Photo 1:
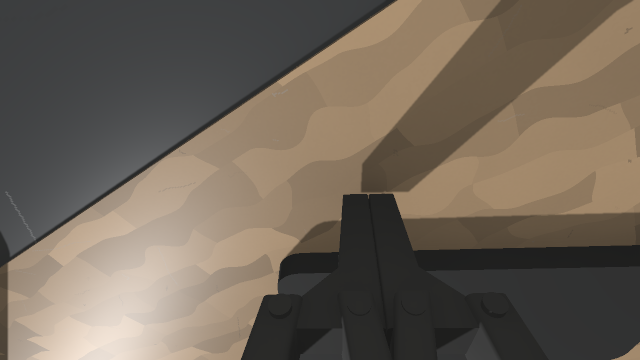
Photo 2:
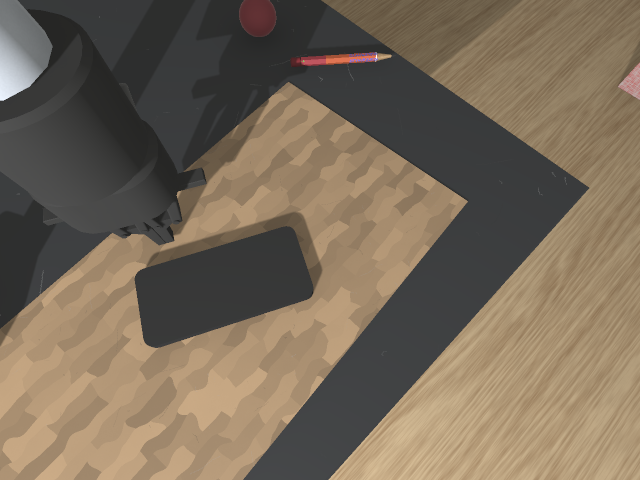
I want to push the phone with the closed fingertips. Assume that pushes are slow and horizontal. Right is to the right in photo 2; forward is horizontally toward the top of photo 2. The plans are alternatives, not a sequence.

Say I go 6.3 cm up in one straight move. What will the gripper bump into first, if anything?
Nothing

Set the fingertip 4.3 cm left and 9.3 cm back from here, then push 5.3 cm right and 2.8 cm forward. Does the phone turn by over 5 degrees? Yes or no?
No

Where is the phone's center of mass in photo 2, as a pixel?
[224, 284]

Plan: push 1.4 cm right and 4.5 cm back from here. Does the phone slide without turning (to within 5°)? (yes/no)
no

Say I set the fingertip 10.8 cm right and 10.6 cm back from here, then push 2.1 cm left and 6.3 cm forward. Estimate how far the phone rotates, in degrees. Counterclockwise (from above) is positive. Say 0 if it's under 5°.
16

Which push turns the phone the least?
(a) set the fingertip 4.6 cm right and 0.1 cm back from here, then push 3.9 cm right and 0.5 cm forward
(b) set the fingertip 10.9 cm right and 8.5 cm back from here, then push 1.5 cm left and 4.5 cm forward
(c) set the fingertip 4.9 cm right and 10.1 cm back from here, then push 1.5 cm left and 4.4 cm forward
(a)

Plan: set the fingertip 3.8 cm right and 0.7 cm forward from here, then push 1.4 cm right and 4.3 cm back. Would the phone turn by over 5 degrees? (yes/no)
no

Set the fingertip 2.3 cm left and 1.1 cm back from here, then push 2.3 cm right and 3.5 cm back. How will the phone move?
It slides, and turns counterclockwise by about 15° (seen from above).

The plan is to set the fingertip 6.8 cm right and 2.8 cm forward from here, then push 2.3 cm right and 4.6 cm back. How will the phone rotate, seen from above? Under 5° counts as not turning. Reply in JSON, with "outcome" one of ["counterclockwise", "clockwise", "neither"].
{"outcome": "clockwise"}

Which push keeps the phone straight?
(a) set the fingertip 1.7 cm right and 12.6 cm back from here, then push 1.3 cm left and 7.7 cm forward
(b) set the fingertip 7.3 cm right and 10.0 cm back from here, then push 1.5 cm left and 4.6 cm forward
(b)

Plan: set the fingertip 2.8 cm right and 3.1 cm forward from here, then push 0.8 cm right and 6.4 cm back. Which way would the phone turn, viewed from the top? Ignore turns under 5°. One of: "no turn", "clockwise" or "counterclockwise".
counterclockwise

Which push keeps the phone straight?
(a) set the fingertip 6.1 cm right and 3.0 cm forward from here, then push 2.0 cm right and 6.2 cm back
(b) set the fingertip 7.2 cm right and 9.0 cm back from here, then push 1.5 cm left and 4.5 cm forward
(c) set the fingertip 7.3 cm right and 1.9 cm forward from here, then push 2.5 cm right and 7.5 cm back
(b)
